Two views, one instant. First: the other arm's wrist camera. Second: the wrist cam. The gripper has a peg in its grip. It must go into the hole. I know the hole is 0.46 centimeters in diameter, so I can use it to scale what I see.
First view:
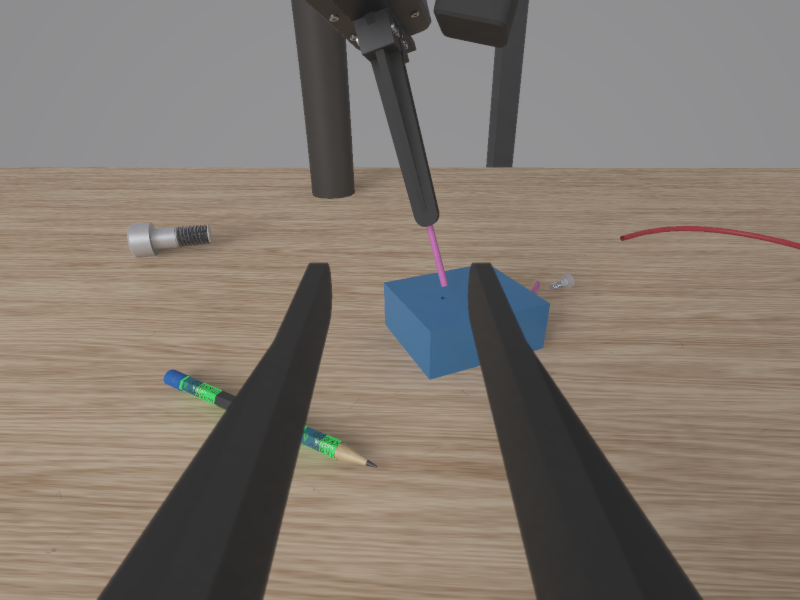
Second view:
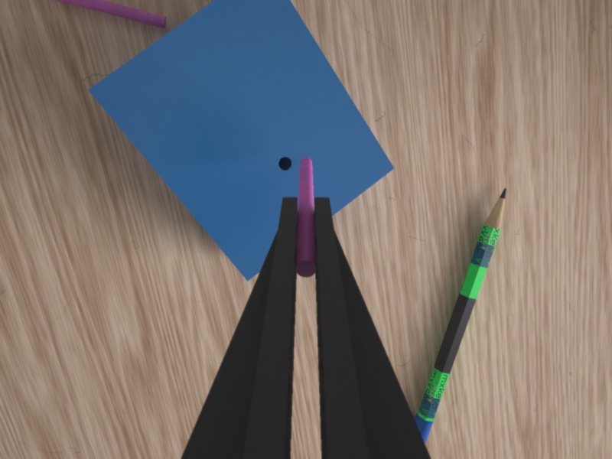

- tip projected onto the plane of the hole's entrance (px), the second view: (299, 162)

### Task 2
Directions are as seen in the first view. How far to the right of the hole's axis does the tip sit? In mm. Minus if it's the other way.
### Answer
-0.2

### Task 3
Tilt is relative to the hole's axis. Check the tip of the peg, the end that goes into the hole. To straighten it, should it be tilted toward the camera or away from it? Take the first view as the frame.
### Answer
Away from it

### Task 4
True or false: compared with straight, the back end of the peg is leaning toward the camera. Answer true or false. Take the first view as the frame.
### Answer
false
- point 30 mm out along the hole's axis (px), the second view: (303, 167)

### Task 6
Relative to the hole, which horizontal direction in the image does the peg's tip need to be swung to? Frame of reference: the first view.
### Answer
Left

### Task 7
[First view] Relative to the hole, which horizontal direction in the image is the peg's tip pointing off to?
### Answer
Right
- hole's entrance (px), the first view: (444, 297)
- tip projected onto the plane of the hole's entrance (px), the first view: (444, 301)
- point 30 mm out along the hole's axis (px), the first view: (446, 252)
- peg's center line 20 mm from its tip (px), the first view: (436, 253)
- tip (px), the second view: (305, 163)
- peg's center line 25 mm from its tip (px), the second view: (305, 194)

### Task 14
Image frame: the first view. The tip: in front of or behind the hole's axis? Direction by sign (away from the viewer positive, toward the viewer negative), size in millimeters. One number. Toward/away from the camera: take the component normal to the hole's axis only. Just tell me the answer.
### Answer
-5.1
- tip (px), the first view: (444, 285)
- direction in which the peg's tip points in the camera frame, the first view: [0.26, 0.95, 0.18]
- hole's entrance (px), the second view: (285, 163)
